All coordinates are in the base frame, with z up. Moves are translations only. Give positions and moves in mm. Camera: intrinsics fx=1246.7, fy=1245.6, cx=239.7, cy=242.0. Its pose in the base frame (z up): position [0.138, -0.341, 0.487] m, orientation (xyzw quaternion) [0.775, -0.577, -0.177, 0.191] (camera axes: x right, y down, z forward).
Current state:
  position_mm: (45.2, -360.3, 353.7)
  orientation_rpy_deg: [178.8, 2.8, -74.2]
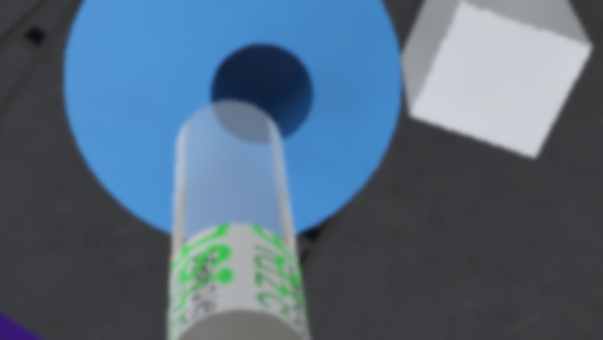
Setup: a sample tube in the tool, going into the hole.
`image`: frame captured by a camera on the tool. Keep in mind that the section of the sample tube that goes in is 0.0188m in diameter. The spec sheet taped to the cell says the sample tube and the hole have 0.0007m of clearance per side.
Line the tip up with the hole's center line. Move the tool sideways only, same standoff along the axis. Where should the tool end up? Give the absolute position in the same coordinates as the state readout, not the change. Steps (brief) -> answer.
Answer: Now at (45.2, -360.3, 353.7)
Move by (5.4, -4.7, -1.0)
x: 45.2 + 5.4 = 50.6
y: -360.3 - 4.7 = -365.0
z: 353.7 - 1.0 = 352.7
Final answer: (50.6, -365.0, 352.7)
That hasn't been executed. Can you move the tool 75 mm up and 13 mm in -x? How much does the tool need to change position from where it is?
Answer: (-13.0, 0.0, 75.0)
